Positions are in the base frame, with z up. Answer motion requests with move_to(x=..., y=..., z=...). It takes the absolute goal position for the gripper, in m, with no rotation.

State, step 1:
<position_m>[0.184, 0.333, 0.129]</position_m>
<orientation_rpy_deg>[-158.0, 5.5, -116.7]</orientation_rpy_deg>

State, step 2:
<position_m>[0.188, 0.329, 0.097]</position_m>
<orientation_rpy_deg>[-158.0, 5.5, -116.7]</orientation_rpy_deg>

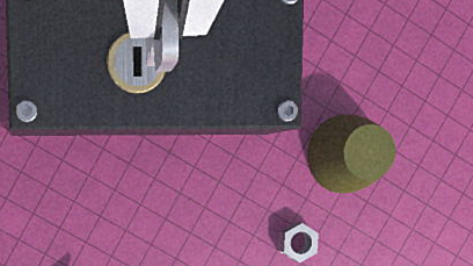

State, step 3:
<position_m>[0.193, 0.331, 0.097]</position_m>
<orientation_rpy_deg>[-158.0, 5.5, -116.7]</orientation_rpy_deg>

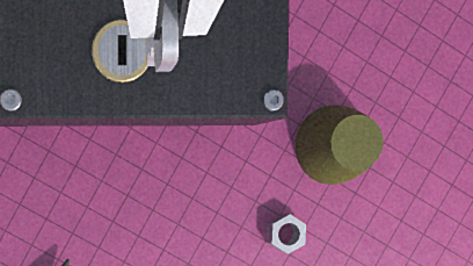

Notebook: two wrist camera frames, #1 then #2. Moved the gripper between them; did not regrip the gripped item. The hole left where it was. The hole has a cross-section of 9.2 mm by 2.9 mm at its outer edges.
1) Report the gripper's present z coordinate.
0.097 m

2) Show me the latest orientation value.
[-158.0, 5.5, -116.7]

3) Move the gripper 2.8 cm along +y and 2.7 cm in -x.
move_to(x=0.166, y=0.359, z=0.097)
